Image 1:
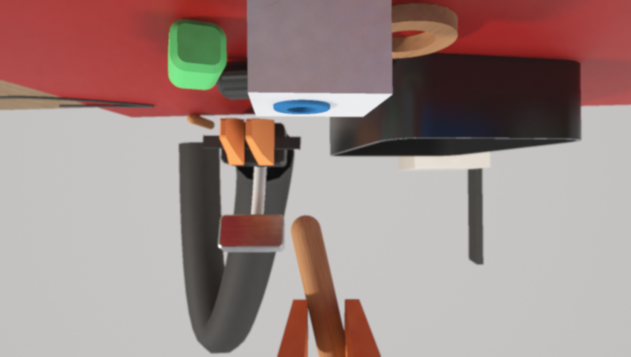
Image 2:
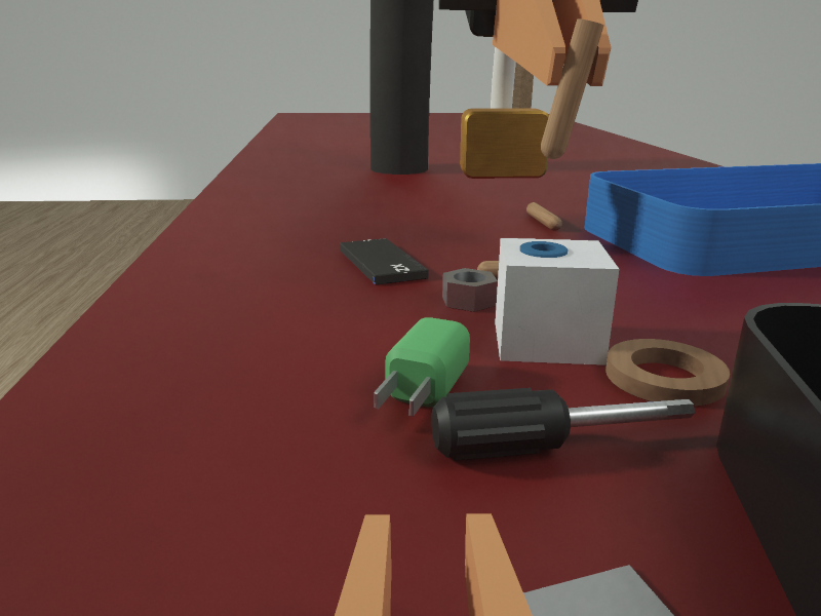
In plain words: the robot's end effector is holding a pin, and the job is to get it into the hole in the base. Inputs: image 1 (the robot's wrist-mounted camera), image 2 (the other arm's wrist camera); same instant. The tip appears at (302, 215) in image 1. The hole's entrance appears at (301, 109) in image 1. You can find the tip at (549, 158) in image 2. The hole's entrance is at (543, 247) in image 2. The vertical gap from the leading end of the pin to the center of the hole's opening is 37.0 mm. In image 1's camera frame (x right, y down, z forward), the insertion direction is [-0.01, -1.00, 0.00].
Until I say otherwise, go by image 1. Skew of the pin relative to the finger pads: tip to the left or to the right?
Left
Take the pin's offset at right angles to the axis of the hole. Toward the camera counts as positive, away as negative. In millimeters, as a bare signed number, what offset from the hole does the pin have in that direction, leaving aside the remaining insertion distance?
2.9
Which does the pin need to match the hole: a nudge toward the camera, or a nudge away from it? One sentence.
It needs a nudge away from the camera.
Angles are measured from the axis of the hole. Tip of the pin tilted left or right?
Left
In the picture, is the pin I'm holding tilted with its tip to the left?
Yes
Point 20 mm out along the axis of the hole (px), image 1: (302, 166)
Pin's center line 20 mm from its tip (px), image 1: (315, 272)
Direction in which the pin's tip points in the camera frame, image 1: [-0.22, -0.98, 0.01]
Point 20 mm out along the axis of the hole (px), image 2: (547, 201)
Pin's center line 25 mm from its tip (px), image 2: (568, 96)
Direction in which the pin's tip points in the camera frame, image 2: [-0.22, 0.91, 0.35]
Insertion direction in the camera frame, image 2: [-0.01, 0.93, 0.37]
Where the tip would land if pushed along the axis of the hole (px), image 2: (542, 245)
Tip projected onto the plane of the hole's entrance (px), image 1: (301, 108)
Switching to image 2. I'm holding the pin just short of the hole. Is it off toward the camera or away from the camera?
It's off away from the camera.
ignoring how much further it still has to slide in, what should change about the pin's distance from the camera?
make it closer
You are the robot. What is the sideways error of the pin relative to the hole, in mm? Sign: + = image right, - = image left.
-0.7 mm
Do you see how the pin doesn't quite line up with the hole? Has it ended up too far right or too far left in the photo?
It's ended up too far left.
